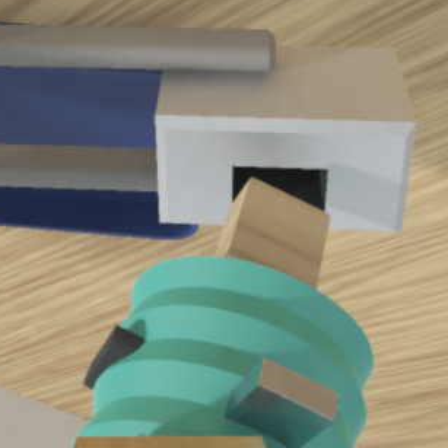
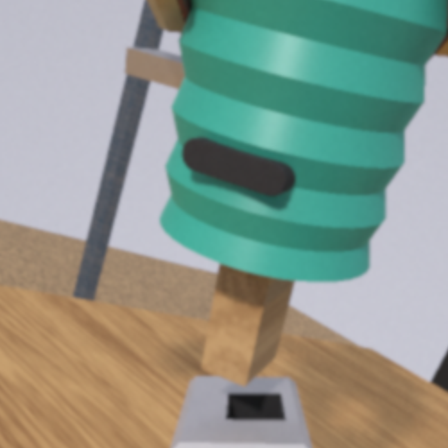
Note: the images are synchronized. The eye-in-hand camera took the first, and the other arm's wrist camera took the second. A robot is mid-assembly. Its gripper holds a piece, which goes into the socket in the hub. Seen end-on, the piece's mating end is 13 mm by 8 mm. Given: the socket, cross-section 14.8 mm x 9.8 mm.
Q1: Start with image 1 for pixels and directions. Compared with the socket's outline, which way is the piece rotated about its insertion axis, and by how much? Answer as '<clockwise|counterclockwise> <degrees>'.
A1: clockwise 23
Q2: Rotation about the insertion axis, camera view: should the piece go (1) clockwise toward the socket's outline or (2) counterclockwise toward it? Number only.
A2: 2
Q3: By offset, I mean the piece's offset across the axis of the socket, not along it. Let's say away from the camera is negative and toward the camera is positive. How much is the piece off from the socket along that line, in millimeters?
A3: +3 mm
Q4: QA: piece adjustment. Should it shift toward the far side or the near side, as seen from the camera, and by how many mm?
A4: Far side, 3 mm
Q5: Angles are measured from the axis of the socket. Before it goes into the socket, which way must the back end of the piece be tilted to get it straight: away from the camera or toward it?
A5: The back end must be tilted 10° toward the camera.
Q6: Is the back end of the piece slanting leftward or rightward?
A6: It slants leftward.
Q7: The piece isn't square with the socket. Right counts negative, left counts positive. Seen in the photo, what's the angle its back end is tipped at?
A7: 13°
